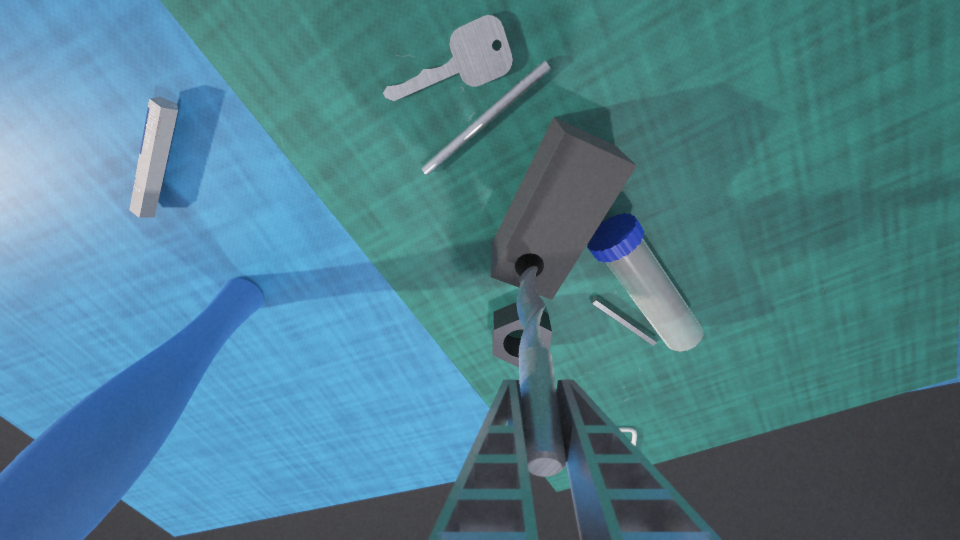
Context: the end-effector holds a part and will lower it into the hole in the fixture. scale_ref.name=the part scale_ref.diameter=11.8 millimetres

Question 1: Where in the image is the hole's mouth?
(529, 266)
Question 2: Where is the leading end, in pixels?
(528, 274)
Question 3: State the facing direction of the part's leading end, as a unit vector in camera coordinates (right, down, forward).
[0.05, -0.57, 0.82]
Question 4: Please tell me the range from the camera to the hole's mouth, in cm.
18.2 cm
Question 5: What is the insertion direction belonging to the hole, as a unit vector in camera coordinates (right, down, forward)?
[0.02, -0.51, 0.86]
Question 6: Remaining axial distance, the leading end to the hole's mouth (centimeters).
0.1 cm
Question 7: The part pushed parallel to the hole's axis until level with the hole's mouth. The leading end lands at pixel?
(528, 274)
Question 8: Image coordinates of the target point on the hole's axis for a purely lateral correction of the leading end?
(529, 266)
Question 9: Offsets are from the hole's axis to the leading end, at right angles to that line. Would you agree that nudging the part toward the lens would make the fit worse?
No
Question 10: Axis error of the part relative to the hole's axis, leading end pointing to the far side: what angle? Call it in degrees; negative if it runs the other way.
-4
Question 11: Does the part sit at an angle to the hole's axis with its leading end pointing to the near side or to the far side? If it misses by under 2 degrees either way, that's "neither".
Near side
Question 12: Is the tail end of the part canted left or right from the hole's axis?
Left
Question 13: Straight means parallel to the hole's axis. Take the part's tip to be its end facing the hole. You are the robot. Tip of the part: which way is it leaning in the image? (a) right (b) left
a
